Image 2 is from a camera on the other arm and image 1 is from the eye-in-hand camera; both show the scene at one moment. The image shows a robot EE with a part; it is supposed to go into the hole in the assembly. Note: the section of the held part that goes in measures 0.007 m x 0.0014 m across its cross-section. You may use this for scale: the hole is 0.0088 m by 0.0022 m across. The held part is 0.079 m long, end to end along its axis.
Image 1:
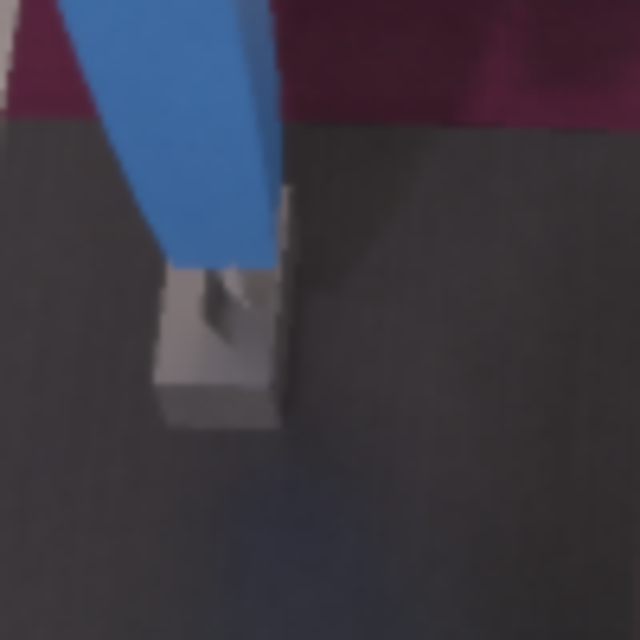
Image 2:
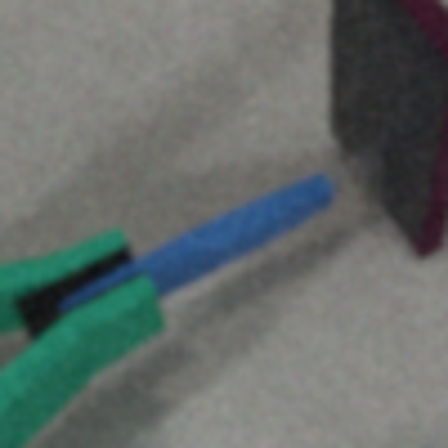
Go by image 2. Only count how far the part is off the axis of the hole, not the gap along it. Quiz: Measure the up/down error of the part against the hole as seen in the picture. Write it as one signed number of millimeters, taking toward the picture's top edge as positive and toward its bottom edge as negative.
+1.3 mm

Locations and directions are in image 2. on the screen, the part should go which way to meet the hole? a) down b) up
a

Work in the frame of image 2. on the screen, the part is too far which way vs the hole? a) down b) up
b
